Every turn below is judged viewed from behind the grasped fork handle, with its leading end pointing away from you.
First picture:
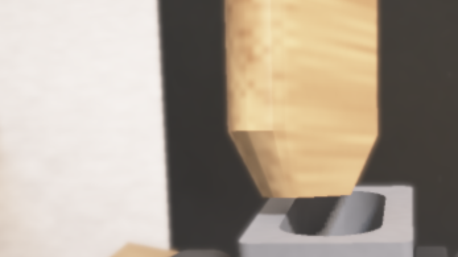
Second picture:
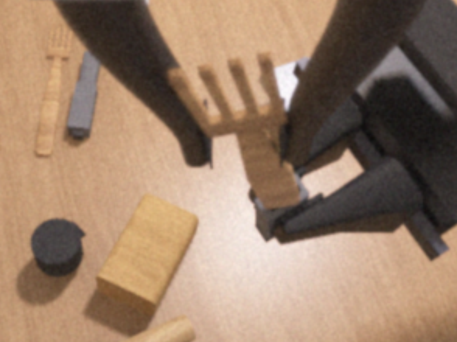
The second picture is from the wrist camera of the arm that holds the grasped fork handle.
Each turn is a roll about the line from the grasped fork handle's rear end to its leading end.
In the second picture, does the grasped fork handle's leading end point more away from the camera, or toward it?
Away

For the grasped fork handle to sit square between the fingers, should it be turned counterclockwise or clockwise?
Clockwise

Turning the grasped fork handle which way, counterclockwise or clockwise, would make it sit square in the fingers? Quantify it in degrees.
Clockwise, 7°
